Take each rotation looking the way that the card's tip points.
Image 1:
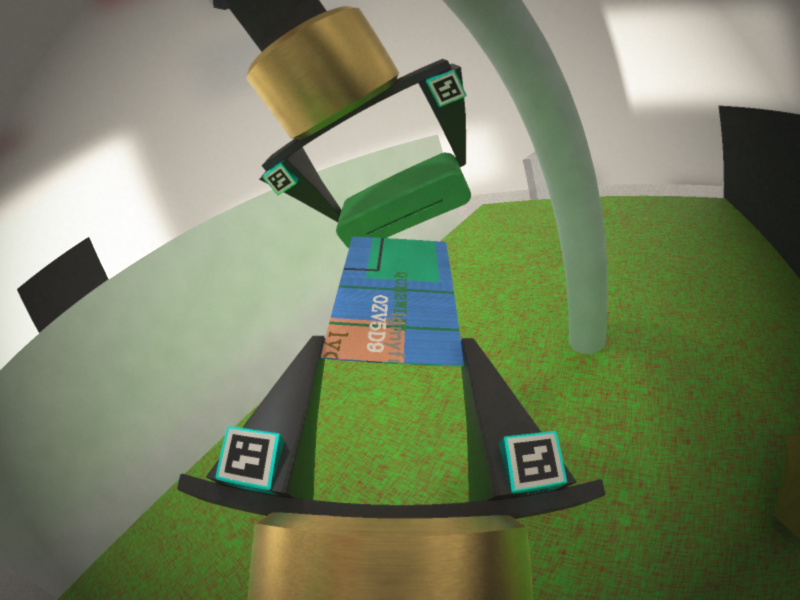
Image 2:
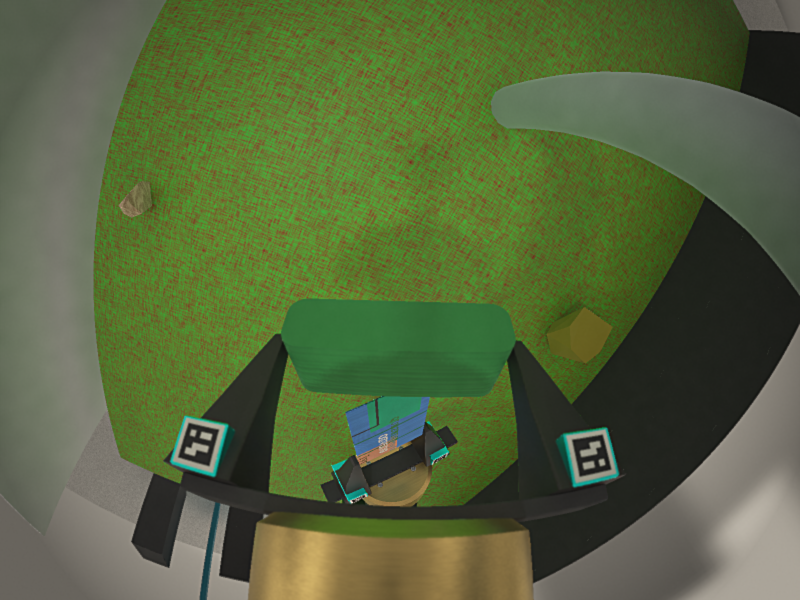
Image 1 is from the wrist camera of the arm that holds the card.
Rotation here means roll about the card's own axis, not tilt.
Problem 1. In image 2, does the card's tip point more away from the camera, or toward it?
Toward
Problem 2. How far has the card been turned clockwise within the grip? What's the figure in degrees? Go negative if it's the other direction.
1
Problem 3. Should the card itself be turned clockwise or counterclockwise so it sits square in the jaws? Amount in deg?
Counterclockwise, 1°
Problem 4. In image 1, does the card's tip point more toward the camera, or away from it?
Away
